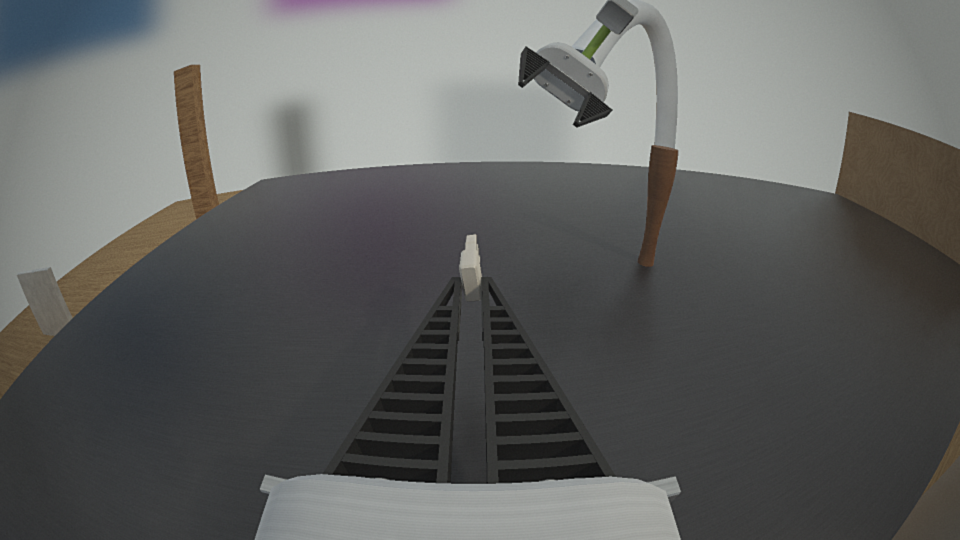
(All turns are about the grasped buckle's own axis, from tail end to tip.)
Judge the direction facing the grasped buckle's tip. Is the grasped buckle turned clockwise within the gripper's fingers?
yes

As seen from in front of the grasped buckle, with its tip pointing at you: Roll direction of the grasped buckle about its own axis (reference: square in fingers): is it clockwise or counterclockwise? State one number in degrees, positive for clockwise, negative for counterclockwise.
8

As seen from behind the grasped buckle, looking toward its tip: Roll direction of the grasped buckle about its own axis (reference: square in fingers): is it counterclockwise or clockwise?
counterclockwise
